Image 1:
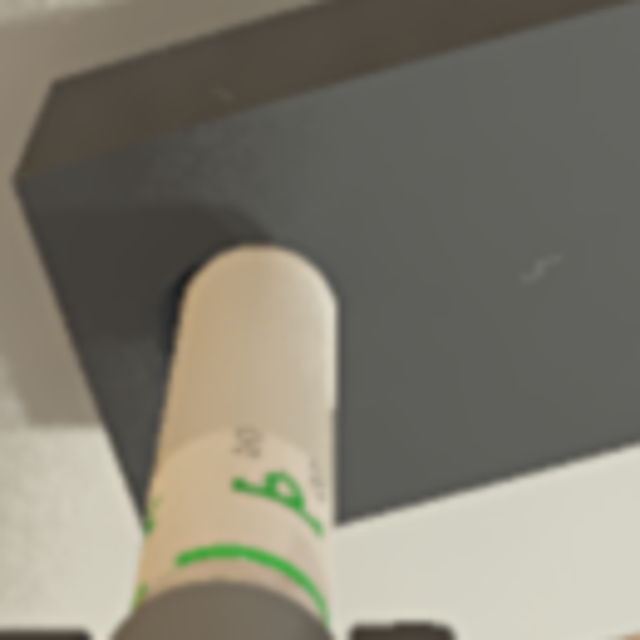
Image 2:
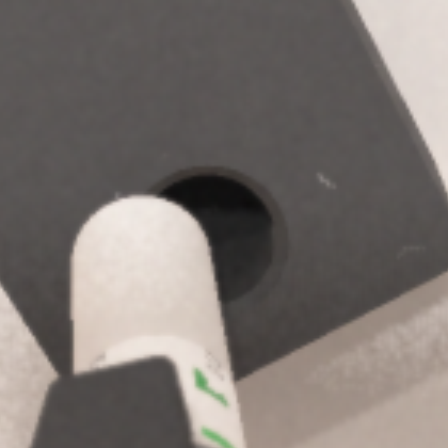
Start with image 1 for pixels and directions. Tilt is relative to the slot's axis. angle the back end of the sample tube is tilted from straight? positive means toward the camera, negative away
-2°

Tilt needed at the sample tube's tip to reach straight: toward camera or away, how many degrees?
Away, 2°

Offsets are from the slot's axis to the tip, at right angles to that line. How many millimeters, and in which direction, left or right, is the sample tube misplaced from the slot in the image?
2.8 mm, right

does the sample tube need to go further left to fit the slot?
yes

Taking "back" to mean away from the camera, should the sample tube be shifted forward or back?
back

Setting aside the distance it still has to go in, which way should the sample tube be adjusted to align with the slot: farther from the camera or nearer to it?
Farther
